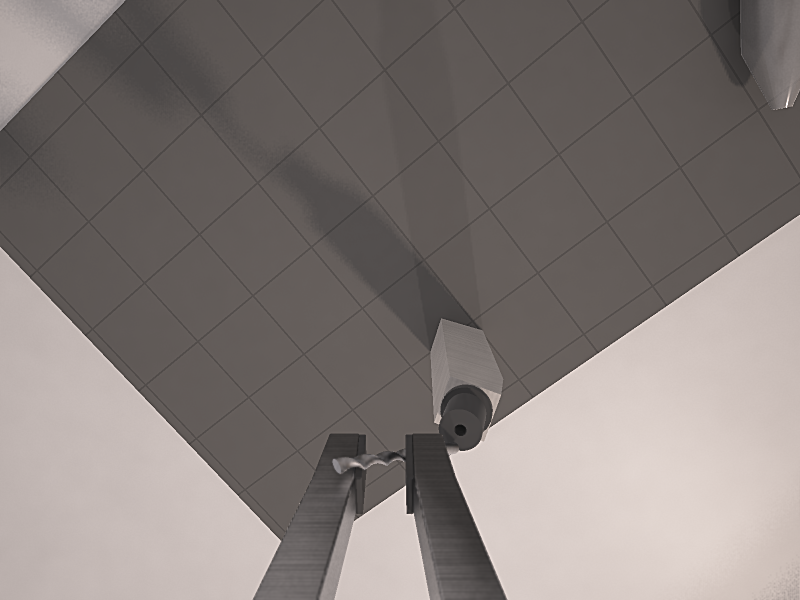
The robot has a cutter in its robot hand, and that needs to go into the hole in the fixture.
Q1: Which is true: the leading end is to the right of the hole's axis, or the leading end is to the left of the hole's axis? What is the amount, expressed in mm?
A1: Left, 0.2 mm
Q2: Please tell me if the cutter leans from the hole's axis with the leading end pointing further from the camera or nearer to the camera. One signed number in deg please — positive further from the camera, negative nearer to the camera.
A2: 13
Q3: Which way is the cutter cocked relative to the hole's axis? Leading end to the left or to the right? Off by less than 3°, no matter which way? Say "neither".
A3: Right
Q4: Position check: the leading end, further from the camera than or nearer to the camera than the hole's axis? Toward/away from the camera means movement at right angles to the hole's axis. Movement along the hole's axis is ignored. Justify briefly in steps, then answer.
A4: Leading end at (454, 447), hole at (460, 430)
Gap along the axis ≈ 0.8 mm
Pushed straight in, it lands at (454, 446)
Its miss has a component of 17.6 px further from the camera
Scale that way ≈ 2.88 px/mm
Offset = 17.6 / 2.88 = 6.1 mm
Final answer: Further
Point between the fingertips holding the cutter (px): (385, 450)
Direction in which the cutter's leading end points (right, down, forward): [0.56, 0.16, 0.82]
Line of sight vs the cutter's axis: 28°
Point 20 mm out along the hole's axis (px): (451, 458)
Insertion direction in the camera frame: [0.24, -0.17, 0.95]
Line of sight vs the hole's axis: 24°
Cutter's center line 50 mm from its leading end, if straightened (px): (424, 544)
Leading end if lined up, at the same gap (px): (460, 431)
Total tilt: 27°
